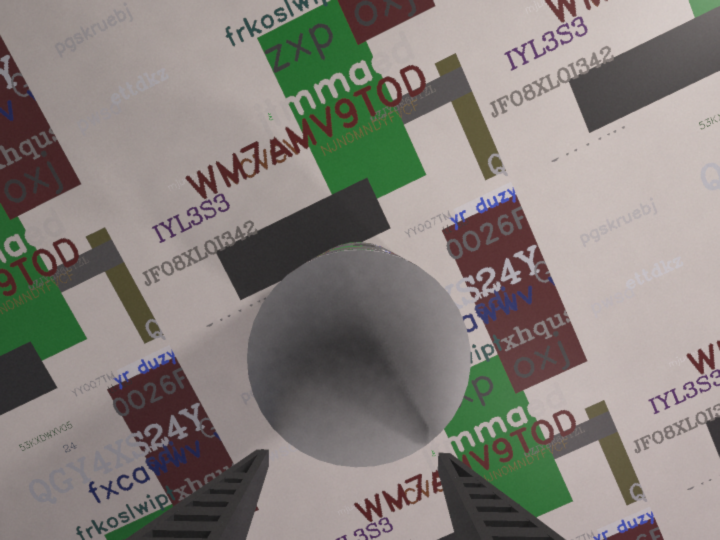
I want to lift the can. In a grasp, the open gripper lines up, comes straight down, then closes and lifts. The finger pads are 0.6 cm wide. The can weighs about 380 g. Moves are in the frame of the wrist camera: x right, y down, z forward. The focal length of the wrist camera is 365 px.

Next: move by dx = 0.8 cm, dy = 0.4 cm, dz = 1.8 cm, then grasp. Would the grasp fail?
Yes.
